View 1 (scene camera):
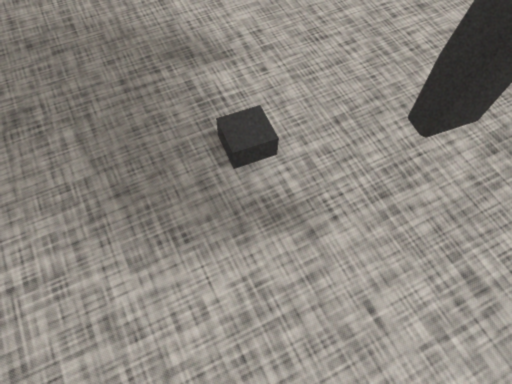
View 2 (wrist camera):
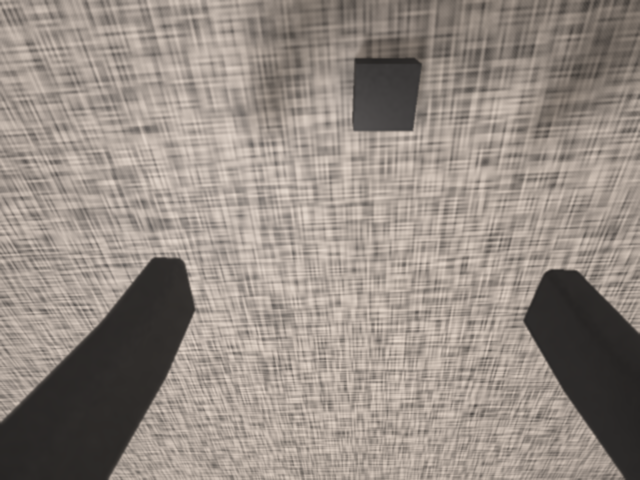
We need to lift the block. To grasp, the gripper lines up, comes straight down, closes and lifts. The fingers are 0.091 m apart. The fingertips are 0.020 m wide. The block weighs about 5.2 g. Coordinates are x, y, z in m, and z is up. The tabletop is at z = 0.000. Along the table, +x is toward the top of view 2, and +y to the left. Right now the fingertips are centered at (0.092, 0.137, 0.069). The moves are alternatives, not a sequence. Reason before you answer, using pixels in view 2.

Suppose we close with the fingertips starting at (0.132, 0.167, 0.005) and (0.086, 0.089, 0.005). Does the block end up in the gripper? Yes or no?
Open fingertips: (270, 80) and (467, 202)
Their height above the table: 0.005 m
Way in: clear.
The fingers overlap it by 0.008 m from their tips.
They meet a corner or a slope.
That's too steep for friction to hold.
Answer: No

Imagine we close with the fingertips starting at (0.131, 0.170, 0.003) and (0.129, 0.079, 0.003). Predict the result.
Open fingertips: (262, 83) and (521, 89)
Their height above the table: 0.003 m
Way in: clear.
The fingers overlap it by 0.009 m from their tips.
Width at the pads: 0.020 m
Once gripped, the pads press on it head-on.
Weight: about 5.2 g
Center of mass: (383, 94), 0.004 m horizontally from the middle of where it's gripped
The pads can hold that.
Answer: It's held firmly, and lifts cleanly.

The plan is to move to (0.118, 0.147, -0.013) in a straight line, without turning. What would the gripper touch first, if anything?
Path of the gripper's tip: (360, 292) to (327, 108)
Height above the table: 0.069 m to -0.013 m
After 0.073 m, a finger hits the table at (454, 110).
Answer: The table

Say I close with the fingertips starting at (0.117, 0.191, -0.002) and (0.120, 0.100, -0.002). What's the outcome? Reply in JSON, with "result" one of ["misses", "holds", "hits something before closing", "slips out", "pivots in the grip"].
Open fingertips: (213, 117) and (451, 112)
Their height above the table: -0.002 m
Way in: a finger hits the table at (455, 92).
Answer: {"result": "hits something before closing"}

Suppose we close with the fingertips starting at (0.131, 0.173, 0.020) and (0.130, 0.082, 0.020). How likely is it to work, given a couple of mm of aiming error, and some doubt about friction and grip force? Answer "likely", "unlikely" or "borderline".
Open fingertips: (246, 94) and (535, 101)
Their height above the table: 0.020 m
Way in: clear.
Between the pads: nothing. They close 0.008 m short of it.
Answer: unlikely

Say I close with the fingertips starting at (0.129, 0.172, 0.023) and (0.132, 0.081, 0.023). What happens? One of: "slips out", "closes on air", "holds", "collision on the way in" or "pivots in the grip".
Open fingertips: (247, 103) and (542, 96)
Their height above the table: 0.023 m
Way in: clear.
Between the pads: nothing. They close 0.010 m short of it.
Answer: closes on air
